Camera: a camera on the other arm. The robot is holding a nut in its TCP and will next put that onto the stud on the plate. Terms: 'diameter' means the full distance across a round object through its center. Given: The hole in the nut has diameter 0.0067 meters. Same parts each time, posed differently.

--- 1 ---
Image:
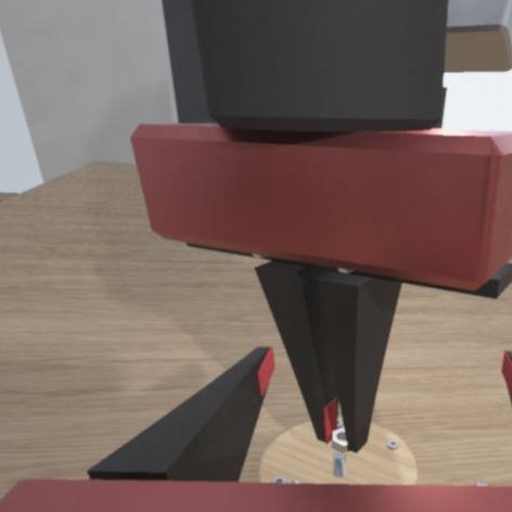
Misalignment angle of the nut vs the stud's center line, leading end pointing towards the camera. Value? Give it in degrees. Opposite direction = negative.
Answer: -5
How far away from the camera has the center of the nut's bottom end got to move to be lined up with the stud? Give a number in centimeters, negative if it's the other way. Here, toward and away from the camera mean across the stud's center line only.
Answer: -0.15
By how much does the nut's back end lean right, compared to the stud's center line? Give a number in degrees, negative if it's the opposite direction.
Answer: 7

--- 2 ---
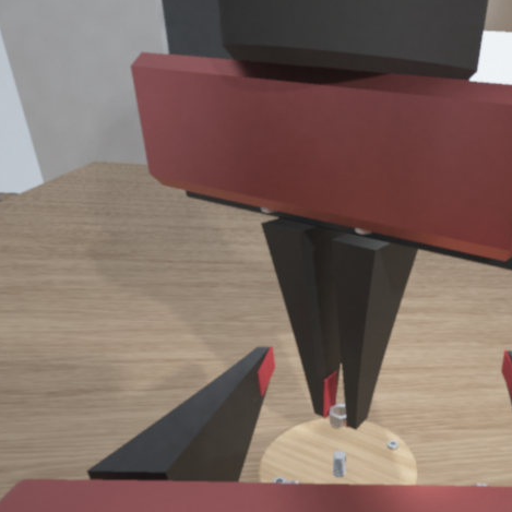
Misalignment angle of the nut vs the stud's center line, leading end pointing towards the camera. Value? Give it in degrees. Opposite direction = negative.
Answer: 0
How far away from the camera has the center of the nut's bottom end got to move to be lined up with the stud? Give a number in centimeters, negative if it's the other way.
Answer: 0.00
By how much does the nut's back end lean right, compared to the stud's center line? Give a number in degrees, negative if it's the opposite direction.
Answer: 0

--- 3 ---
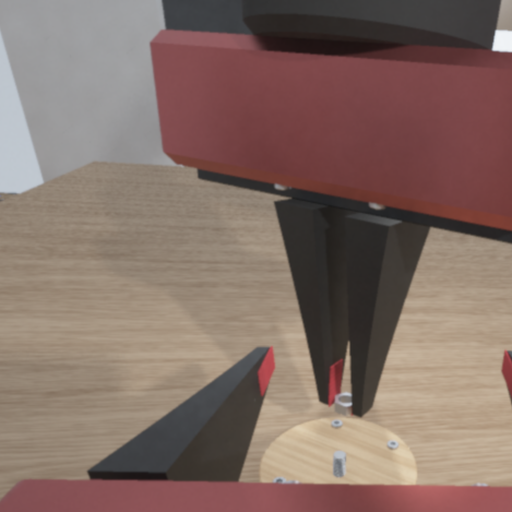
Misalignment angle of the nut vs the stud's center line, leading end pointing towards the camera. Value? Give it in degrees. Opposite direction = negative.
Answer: 3
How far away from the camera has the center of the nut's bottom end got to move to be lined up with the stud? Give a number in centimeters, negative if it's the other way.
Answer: -0.09
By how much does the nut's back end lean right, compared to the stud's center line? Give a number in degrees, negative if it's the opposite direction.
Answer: 1

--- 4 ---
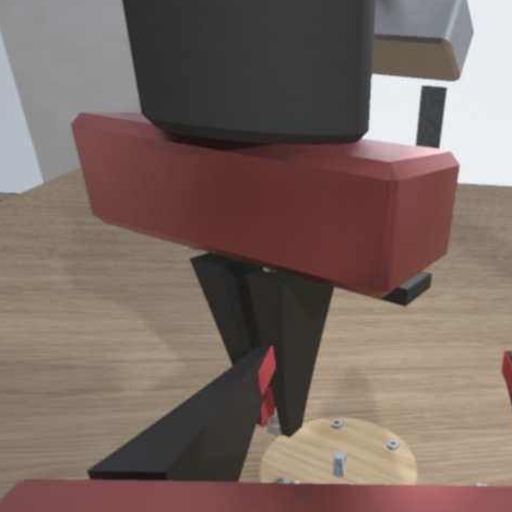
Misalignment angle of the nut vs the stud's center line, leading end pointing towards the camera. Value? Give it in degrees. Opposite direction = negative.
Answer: 0
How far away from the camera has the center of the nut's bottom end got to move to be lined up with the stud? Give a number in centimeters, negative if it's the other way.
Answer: -1.90
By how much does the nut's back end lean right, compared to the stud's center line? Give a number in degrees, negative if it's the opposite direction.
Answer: 0

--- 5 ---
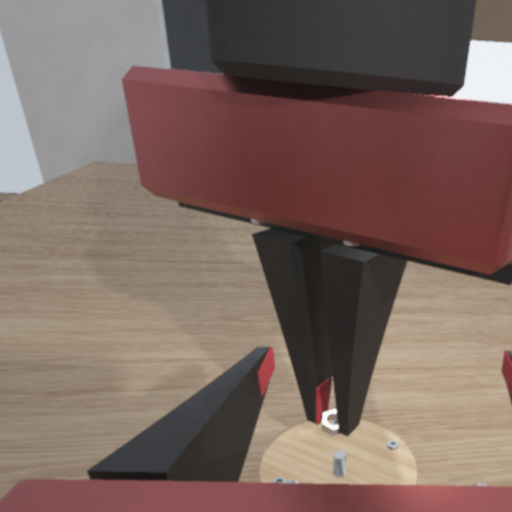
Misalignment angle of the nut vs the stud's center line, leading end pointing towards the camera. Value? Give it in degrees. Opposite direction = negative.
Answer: -15
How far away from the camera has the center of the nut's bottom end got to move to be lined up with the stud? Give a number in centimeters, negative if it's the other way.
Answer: -0.04
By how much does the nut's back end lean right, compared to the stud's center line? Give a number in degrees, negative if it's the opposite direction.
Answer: 7

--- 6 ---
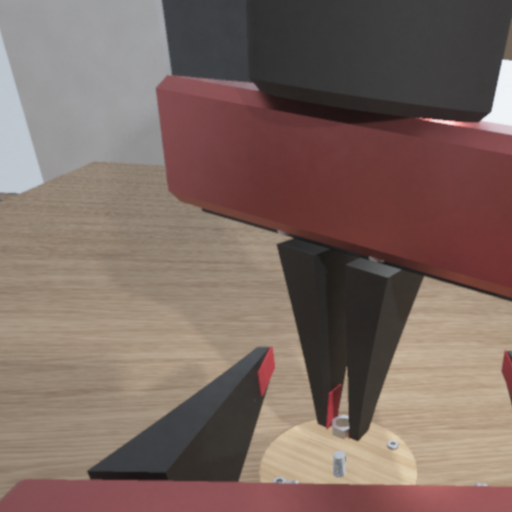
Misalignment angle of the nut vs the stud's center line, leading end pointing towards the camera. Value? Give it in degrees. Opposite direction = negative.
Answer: -2
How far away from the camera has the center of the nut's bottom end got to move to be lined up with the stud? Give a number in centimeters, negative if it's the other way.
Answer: -0.22
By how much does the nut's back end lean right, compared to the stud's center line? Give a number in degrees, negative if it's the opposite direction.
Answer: -2
